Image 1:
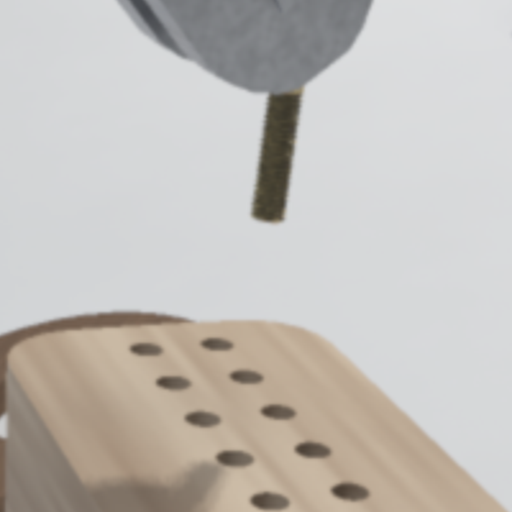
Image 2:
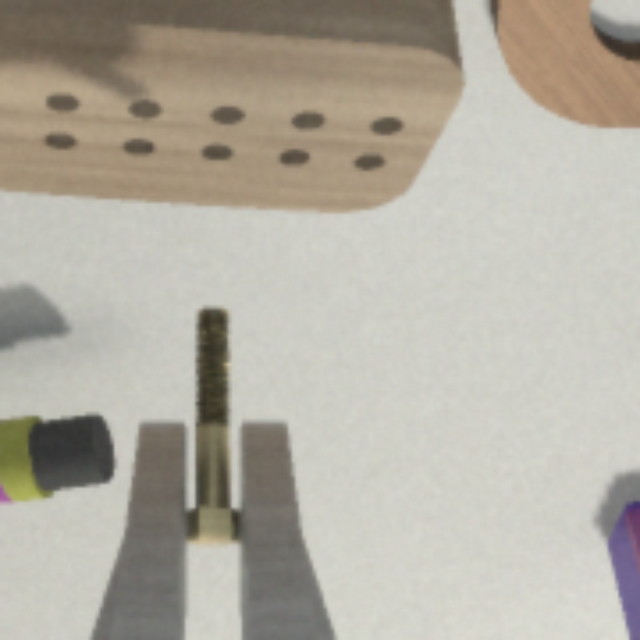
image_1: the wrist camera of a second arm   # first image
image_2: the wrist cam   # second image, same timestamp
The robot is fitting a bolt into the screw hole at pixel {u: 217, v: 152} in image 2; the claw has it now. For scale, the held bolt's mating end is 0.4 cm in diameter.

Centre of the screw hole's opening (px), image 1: (278, 412)
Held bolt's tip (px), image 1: (267, 218)
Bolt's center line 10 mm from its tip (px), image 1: (280, 127)
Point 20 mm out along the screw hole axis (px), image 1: (292, 249)
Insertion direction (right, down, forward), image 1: [-0.12, 0.89, 0.44]
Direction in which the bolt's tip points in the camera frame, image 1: [-0.18, 0.90, 0.40]
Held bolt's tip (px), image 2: (213, 311)
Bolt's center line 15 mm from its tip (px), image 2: (213, 435)
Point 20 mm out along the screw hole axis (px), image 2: (217, 293)
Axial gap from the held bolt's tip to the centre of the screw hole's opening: 24.1 mm
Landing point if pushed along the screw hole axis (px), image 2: (213, 137)
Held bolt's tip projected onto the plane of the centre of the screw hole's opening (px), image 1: (250, 418)
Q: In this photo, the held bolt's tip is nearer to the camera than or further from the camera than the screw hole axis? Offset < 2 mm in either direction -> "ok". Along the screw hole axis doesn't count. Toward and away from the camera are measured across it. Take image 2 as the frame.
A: Nearer
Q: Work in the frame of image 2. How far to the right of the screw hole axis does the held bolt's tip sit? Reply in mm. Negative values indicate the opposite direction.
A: -0.5
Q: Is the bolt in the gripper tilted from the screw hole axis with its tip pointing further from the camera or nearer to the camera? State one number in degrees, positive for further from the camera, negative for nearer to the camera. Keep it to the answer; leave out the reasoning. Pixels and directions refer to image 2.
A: -4.0
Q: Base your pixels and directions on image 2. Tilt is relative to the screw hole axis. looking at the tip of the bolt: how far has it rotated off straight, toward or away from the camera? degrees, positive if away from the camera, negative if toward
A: -4.0°
